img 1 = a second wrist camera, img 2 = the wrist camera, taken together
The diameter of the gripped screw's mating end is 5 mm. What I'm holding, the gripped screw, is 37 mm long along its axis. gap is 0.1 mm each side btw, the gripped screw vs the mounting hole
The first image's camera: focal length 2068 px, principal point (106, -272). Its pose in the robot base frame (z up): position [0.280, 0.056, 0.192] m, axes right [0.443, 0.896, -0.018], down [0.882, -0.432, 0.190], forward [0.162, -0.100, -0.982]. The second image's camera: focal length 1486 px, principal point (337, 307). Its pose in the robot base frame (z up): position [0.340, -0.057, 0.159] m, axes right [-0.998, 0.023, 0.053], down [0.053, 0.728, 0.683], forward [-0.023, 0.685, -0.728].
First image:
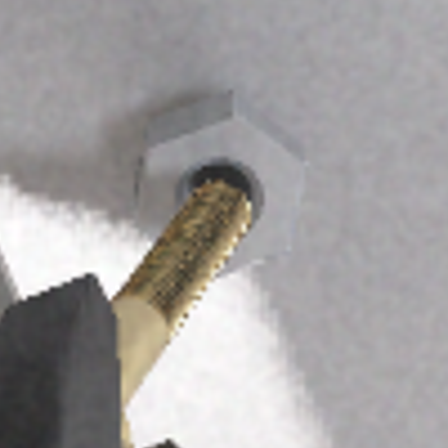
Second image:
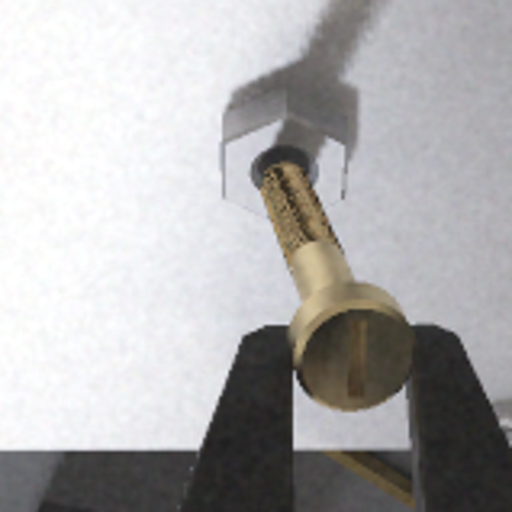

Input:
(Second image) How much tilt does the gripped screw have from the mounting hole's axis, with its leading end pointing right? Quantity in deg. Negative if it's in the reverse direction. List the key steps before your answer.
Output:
Leading end at (284, 185)
30 mm back along its center line: (339, 317)
If it were straight, that would be at (294, 411)
The difference has a component of 48.4 px right
At about 12.37 px/mm, that's 48.4 / 12.37 = 3.9 mm
Its rear end leans asin(3.9 / 30) = 7° that way, so its leading end points left
Final answer: -7

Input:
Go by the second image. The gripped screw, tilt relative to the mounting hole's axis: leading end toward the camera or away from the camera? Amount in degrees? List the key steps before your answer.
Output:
Leading end at (284, 185)
30 mm back along its center line: (339, 317)
If it were straight, that would be at (294, 411)
The difference has a component of 77.8 px toward the camera
At about 8.69 px/mm, that's 77.8 / 8.69 = 9.0 mm
Its rear end leans asin(9.0 / 30) = 17° that way, so its leading end points away from the camera
Final answer: 17° away
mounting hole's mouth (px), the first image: (219, 199)
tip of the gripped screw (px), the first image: (221, 210)
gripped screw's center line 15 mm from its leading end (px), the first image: (157, 298)
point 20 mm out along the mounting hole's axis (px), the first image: (229, 322)
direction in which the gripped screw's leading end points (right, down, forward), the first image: [0.34, -0.19, 0.92]
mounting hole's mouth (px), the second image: (284, 172)
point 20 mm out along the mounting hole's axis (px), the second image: (290, 312)
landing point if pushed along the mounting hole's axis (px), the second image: (283, 173)
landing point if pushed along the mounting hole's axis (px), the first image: (220, 199)
